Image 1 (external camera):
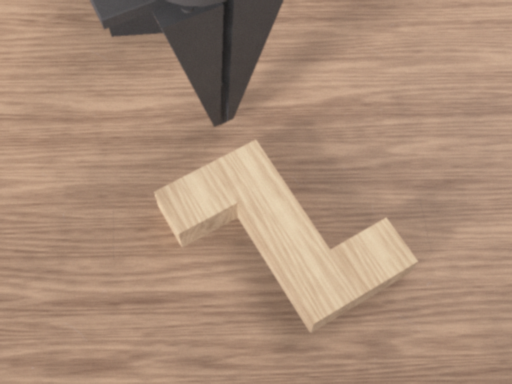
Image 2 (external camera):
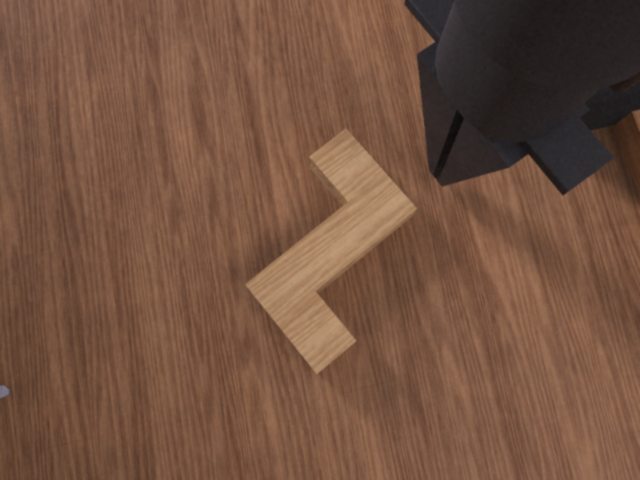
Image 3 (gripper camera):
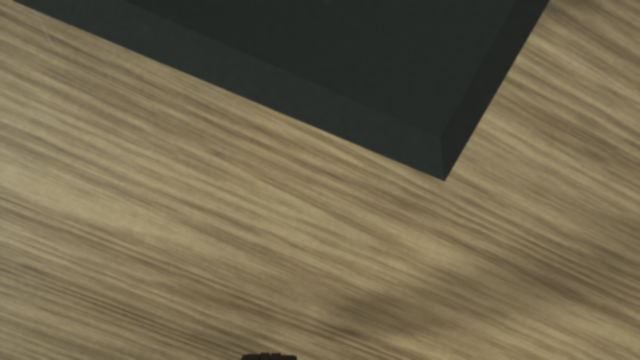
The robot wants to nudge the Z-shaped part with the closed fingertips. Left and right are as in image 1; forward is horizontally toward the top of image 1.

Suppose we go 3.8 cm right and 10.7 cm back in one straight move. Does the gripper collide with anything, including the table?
Yes
